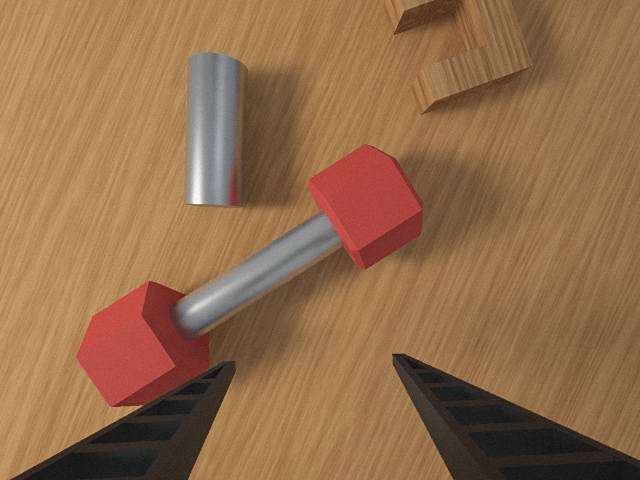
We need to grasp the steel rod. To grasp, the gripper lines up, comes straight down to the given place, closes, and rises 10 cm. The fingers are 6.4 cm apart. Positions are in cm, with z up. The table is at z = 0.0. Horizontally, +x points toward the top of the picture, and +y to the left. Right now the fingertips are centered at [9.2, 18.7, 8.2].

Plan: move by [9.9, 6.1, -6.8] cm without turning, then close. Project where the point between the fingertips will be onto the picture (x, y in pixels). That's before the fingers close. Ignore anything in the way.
[209, 152]

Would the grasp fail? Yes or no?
No
